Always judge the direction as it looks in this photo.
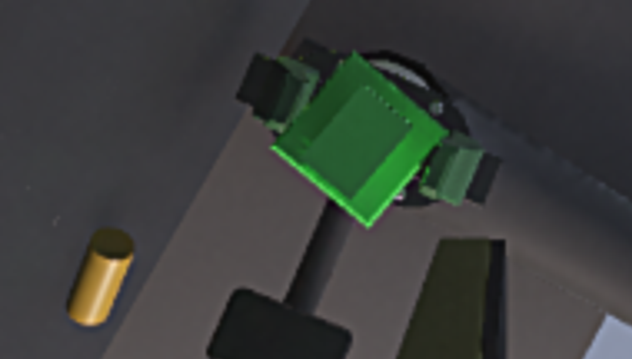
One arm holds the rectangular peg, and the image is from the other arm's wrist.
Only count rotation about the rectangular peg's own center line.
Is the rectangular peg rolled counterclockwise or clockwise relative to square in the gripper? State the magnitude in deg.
clockwise, 17 deg
